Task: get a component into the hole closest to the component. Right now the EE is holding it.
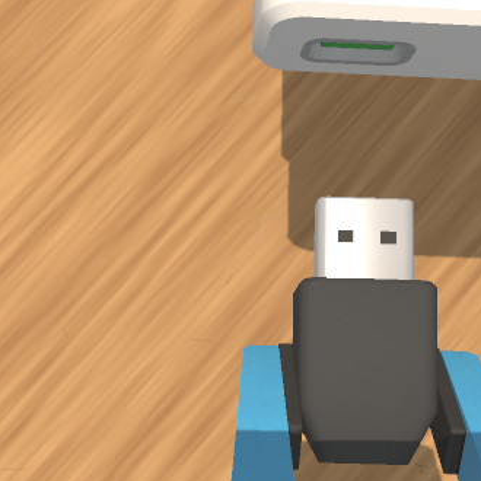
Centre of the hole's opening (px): [357, 52]
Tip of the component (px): [363, 202]
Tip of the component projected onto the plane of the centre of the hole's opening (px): [364, 42]
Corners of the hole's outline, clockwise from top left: [314, 41], [409, 45], [398, 62], [307, 58]
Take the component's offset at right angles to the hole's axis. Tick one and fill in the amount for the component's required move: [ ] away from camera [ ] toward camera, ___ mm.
Away from camera, 3 mm
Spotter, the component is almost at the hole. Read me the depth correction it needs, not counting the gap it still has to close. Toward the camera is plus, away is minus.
-3 mm
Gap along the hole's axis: 20 mm
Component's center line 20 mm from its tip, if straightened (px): [363, 367]
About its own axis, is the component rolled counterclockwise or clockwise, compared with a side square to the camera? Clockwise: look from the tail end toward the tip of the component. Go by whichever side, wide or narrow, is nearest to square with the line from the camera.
Clockwise
